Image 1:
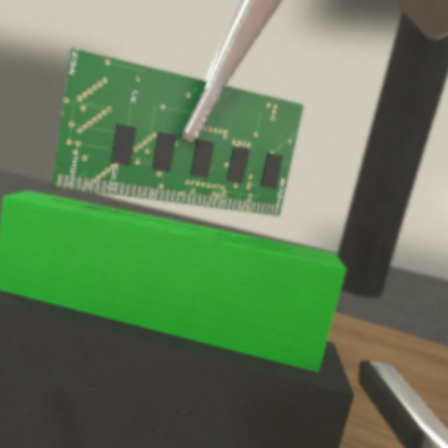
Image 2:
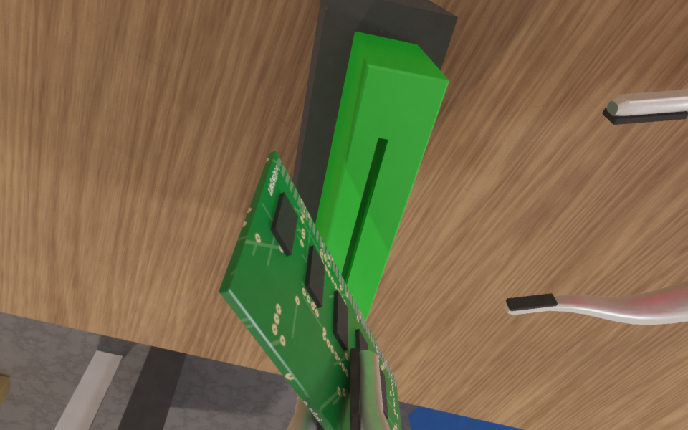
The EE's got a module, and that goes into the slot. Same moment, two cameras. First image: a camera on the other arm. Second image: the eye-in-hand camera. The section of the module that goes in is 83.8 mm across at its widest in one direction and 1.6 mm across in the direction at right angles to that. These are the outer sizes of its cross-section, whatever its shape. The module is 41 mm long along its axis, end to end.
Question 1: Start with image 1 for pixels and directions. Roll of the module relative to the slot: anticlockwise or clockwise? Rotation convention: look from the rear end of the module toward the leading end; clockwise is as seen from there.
anticlockwise
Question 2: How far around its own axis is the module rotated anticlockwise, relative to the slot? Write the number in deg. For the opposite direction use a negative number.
33.0
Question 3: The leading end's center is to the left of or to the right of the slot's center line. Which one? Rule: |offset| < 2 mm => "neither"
right
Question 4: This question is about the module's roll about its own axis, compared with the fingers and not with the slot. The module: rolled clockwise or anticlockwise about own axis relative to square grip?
anticlockwise
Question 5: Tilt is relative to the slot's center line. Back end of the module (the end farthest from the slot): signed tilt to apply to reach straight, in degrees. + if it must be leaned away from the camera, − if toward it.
-3.3°
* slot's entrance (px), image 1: (164, 222)
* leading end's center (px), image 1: (176, 202)
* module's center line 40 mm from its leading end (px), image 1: (198, 82)
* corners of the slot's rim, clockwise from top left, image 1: (53, 200), (56, 199), (287, 247), (287, 248)
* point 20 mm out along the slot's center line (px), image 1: (174, 164)
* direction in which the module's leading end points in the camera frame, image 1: [-0.17, 0.97, 0.15]
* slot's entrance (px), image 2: (345, 276)
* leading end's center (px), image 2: (345, 288)
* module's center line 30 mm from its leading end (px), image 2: (344, 393)
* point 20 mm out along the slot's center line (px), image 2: (349, 333)
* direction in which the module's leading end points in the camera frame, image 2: [0.01, -0.56, 0.83]
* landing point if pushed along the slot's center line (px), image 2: (343, 269)
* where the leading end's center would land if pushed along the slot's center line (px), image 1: (172, 223)
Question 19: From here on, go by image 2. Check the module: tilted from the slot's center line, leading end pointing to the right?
yes
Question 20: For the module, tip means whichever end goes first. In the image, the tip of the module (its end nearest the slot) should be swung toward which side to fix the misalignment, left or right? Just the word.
left
